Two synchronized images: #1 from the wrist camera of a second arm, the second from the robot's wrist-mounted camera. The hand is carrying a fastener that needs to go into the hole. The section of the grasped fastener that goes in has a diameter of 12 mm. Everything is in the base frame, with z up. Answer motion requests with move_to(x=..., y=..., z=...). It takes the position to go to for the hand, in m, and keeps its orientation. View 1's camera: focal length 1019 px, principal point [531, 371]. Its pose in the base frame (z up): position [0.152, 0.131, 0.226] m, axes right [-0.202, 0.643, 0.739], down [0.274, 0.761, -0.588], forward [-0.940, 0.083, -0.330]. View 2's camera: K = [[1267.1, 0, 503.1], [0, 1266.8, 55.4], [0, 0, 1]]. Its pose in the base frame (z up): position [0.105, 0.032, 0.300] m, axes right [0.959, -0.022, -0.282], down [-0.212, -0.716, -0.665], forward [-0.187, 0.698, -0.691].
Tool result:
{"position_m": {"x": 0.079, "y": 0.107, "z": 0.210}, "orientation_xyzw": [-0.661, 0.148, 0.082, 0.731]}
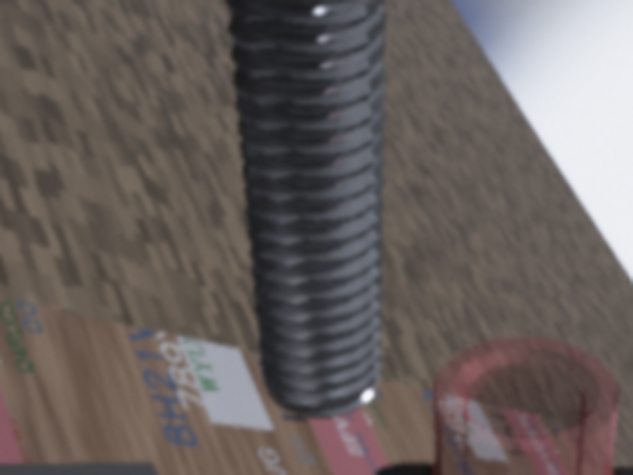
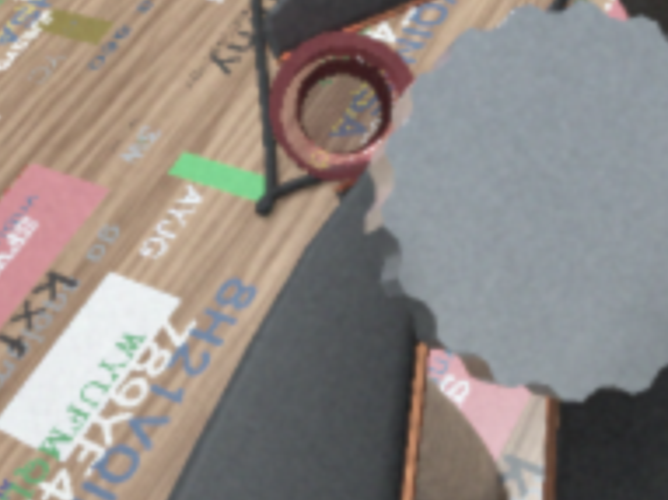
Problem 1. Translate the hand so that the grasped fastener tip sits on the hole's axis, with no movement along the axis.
move_to(x=0.074, y=0.121, z=0.225)
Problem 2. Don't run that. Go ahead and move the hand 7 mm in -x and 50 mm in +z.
move_to(x=0.072, y=0.107, z=0.260)
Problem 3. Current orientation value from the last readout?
[-0.661, 0.148, 0.082, 0.731]
